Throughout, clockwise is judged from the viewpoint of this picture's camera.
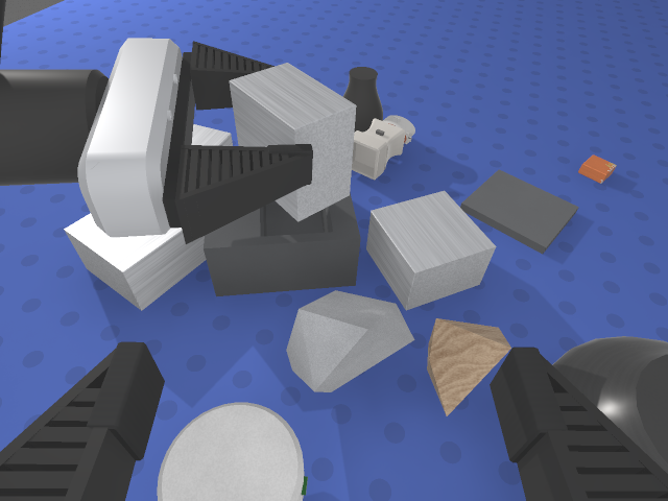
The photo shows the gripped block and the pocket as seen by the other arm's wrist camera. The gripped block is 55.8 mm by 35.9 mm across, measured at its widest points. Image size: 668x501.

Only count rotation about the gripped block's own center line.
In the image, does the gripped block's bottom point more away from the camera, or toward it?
away
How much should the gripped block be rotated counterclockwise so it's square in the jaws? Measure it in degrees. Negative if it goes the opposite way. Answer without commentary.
-30
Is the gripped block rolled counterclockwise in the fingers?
yes
